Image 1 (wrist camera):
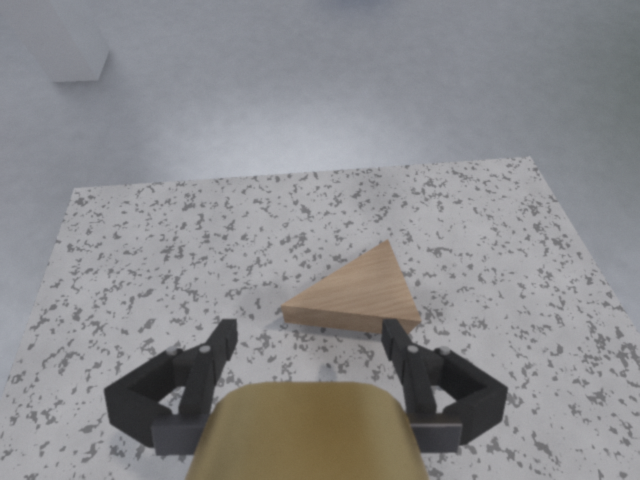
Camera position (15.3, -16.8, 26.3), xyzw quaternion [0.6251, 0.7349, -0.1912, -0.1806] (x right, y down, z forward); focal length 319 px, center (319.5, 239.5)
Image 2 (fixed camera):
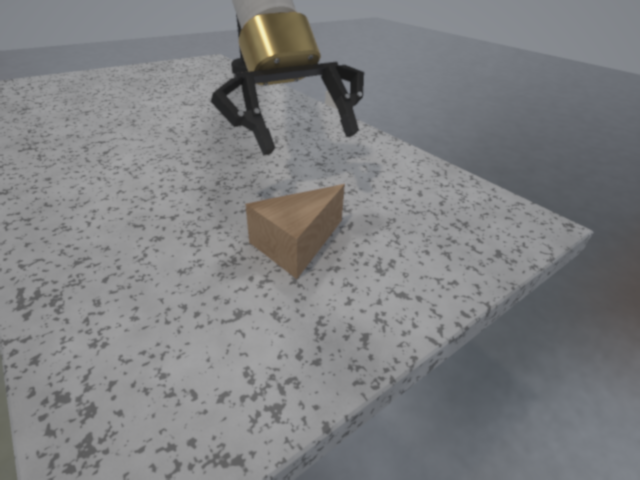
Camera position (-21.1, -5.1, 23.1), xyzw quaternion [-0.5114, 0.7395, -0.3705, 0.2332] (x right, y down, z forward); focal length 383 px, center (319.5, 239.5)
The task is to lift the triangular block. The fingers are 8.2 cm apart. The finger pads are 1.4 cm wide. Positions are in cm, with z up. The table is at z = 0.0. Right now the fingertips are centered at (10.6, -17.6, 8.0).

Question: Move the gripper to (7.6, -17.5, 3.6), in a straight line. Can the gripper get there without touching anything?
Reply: No.

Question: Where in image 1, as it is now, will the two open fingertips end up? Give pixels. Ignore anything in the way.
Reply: (261, 305) and (373, 306)

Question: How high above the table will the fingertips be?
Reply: 3.6 cm
